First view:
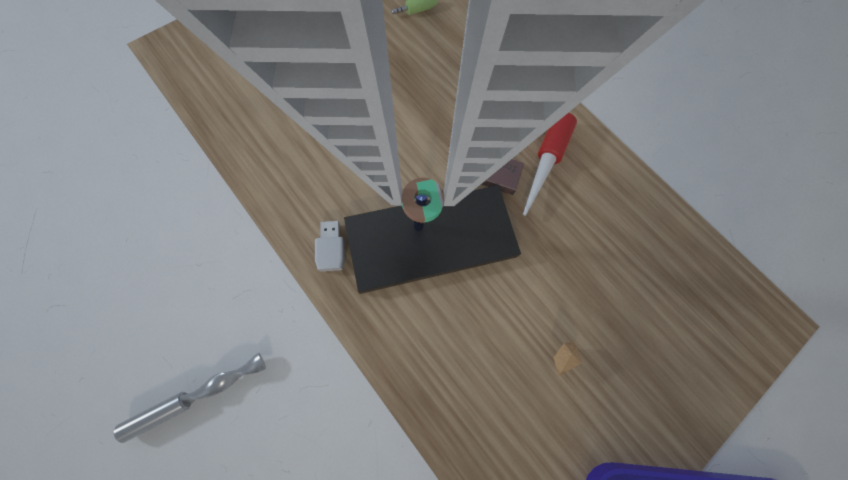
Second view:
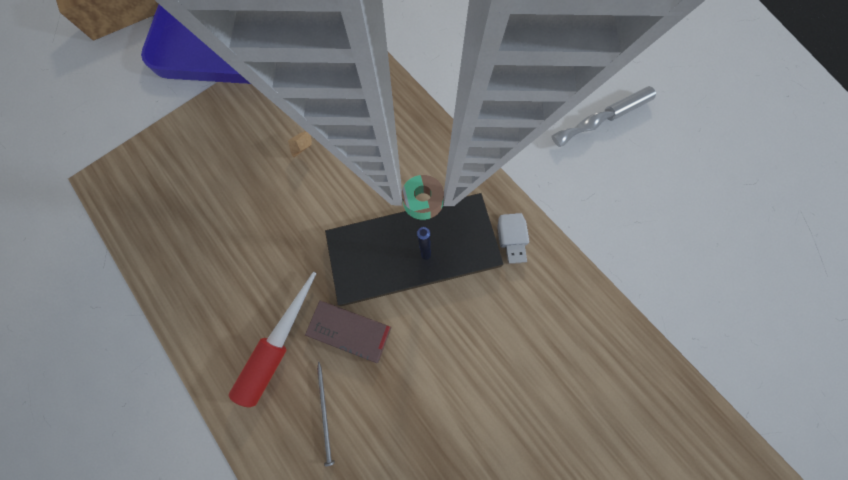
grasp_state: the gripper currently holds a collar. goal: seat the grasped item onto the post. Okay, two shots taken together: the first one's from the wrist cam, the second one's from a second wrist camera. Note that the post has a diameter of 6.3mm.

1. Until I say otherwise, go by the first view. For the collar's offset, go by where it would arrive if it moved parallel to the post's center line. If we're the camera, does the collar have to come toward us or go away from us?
away from us

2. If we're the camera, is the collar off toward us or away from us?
toward us

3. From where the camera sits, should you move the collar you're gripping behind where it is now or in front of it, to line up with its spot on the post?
Behind
